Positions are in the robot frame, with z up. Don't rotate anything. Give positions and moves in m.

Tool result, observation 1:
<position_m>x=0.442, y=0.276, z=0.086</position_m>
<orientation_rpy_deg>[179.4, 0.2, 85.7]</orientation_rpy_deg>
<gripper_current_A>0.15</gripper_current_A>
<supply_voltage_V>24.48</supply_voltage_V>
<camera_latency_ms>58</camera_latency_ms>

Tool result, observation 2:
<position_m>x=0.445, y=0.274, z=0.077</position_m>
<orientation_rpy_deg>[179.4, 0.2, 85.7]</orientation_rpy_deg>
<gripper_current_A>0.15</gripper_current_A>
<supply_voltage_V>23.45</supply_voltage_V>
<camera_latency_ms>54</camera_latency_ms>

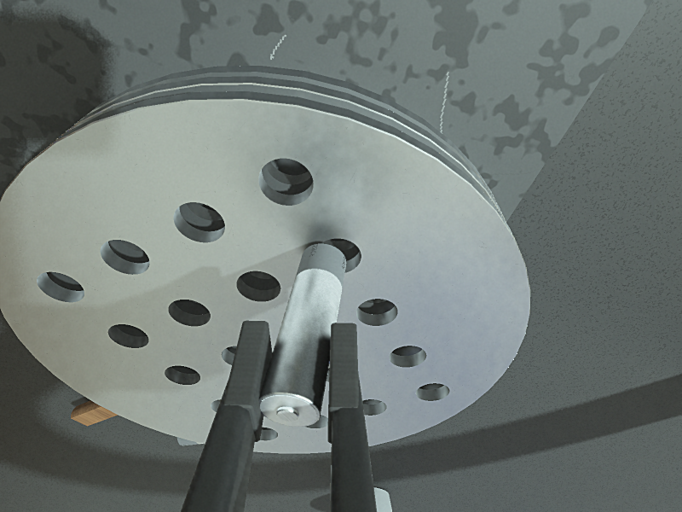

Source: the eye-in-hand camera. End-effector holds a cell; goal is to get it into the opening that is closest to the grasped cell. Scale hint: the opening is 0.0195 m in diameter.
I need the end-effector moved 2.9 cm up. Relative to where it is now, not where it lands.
x=0.000, y=0.000, z=0.029
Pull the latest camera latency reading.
54 ms
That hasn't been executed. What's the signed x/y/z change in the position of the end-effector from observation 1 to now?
x=0.003, y=-0.002, z=-0.009
